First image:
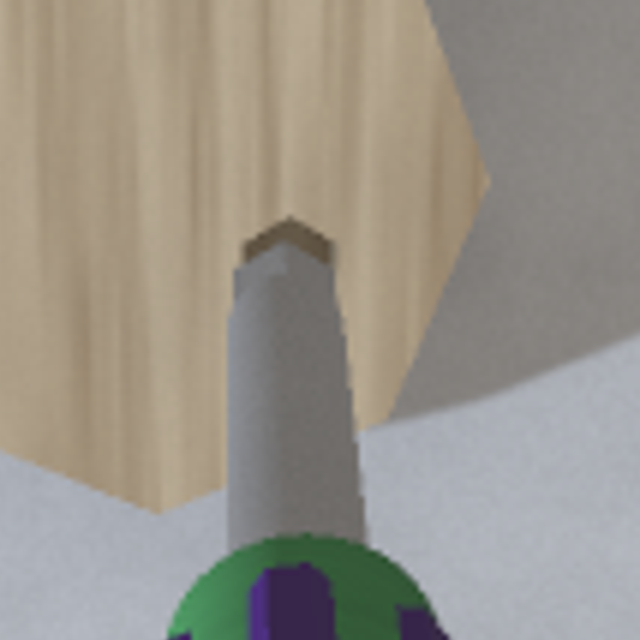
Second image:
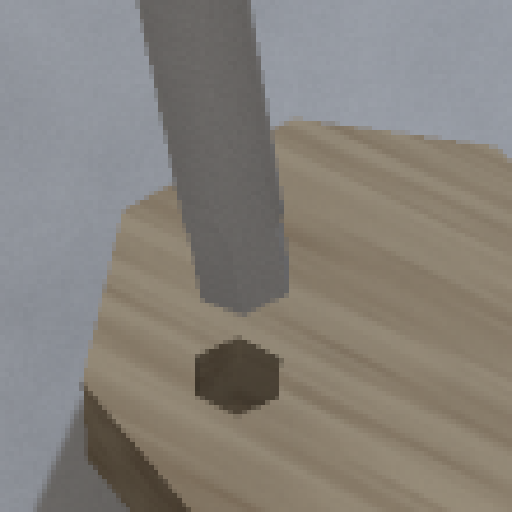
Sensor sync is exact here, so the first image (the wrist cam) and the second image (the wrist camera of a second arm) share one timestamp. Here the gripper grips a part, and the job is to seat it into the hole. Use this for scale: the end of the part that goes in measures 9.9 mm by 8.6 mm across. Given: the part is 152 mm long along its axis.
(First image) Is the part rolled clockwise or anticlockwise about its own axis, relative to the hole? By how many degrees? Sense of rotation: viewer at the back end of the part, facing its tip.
0°

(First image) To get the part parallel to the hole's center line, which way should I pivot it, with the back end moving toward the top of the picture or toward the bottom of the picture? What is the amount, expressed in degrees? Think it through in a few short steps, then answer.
Tip at [283, 295]
50 mm back along its center line: [295, 511]
If it were straight, that would be at [303, 392]
The difference has a component of 120.5 px toward the bottom of the picture
At about 14.06 px/mm, that's 120.5 / 14.06 = 8.6 mm
Its back end leans asin(8.6 / 50) = 10° that way, so its tip points toward the top of the picture
=> up, 10°

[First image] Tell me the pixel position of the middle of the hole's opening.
[290, 272]

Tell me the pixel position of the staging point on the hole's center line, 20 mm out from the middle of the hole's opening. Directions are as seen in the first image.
[297, 303]

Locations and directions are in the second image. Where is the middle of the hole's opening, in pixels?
[238, 376]

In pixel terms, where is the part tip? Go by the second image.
[245, 282]

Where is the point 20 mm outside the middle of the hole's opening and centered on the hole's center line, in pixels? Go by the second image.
[241, 258]

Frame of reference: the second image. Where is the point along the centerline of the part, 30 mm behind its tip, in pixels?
[204, 59]

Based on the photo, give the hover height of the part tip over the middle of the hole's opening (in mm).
14.9 mm

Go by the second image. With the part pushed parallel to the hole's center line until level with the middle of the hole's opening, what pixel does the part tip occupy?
[243, 369]

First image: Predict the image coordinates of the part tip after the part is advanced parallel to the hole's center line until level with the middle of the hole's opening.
[279, 272]

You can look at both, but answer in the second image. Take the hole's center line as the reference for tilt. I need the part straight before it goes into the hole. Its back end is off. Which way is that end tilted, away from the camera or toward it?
Away from the camera.

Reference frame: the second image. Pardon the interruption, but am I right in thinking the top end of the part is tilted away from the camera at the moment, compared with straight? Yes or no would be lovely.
Yes

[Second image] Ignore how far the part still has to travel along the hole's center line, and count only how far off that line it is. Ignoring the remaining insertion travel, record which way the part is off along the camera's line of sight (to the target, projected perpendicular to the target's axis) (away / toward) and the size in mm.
Away, 0.9 mm

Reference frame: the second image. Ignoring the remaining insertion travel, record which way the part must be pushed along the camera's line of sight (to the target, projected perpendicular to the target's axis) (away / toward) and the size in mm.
Toward, 0.9 mm
